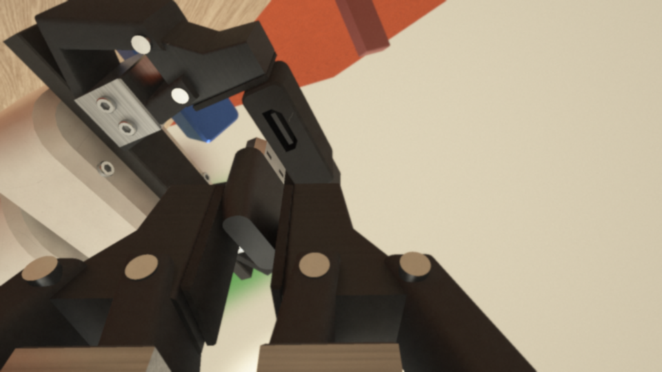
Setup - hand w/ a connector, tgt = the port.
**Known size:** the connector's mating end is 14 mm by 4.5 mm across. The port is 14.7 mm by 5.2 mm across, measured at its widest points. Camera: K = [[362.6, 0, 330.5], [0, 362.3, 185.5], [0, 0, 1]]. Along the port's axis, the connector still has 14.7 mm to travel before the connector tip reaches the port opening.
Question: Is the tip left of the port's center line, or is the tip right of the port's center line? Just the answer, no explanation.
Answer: Left
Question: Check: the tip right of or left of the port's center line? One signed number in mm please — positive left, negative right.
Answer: +2.2
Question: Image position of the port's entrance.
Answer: (282, 130)
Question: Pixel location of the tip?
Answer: (269, 157)
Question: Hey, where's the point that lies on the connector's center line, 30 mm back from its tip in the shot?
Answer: (253, 244)
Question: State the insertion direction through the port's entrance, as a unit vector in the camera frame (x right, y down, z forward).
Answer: [-0.02, -0.64, 0.77]
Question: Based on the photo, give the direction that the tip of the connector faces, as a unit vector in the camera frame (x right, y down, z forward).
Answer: [-0.03, -0.63, 0.78]
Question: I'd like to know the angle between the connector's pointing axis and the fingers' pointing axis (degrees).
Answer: 1°
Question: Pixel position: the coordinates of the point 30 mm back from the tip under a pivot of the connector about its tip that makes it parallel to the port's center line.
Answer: (252, 244)
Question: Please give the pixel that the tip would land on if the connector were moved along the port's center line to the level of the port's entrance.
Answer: (274, 129)
